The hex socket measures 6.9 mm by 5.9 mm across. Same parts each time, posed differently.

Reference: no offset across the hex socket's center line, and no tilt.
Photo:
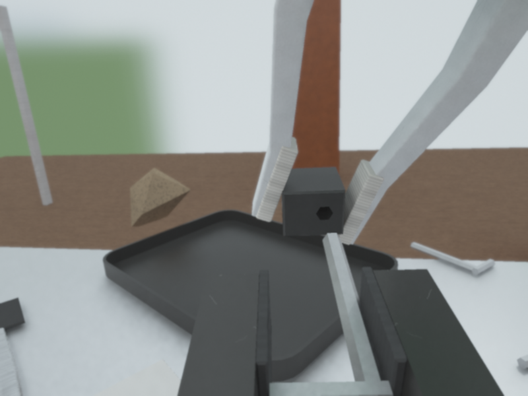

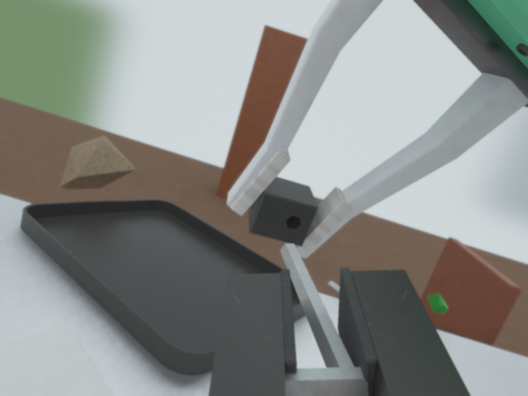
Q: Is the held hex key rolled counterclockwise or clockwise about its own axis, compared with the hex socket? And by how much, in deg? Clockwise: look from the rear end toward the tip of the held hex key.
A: 12 deg counterclockwise

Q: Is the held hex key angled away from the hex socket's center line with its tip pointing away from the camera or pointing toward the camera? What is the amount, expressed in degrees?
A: 3 deg away

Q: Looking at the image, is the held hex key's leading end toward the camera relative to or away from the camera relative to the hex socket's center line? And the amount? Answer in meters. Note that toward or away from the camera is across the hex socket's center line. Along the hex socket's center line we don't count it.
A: 0.004 m toward
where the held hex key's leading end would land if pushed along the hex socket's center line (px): (281, 215)
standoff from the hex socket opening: 0.028 m
